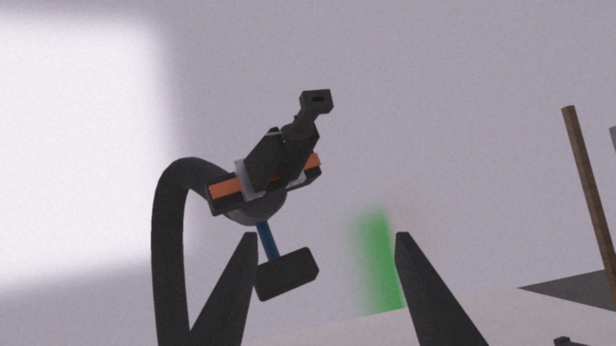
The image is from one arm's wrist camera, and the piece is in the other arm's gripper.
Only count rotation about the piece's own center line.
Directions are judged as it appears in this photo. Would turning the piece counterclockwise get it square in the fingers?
Yes
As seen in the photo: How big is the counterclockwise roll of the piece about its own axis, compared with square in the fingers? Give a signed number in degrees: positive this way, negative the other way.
-10
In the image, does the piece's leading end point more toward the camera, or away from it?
Toward
